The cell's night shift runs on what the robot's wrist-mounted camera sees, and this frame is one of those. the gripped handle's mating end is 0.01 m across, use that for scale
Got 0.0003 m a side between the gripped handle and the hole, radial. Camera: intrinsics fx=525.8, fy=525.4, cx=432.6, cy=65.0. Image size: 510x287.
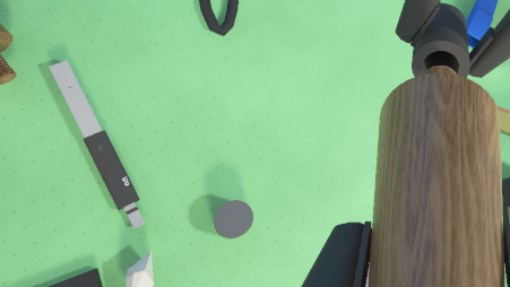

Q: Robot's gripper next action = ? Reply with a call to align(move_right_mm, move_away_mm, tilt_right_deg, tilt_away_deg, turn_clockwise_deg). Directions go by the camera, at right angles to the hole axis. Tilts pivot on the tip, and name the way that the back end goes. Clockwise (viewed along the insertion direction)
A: align(0.1, 0.1, 0, 0, 0)
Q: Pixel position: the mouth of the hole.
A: x=440, y=66
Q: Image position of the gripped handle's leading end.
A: x=440, y=79
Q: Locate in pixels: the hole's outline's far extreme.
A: x=440, y=82
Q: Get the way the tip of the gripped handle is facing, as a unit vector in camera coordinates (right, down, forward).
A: [0.02, -0.51, 0.86]
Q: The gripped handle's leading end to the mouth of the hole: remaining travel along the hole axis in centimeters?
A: 0.73 cm
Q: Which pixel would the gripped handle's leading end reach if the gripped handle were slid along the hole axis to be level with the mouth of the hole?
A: x=440, y=66
